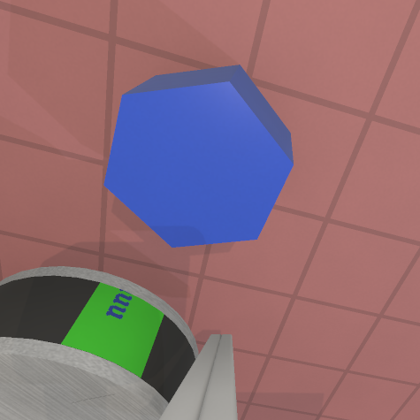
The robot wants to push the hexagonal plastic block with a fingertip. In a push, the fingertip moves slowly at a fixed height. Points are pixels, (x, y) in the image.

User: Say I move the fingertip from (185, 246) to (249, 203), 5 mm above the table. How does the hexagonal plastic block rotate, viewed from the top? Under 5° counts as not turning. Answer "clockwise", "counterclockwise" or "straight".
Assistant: counterclockwise

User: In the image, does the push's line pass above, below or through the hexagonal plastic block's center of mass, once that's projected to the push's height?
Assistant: Below it
